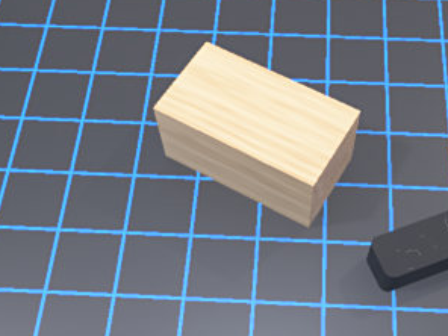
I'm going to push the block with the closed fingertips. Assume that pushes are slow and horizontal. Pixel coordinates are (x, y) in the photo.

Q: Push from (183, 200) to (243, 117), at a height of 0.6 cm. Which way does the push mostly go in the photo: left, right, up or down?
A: up

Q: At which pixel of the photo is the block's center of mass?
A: (257, 134)

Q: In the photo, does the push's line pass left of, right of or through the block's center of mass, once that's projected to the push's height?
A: Left of it

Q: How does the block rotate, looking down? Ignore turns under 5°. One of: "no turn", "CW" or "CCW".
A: CW
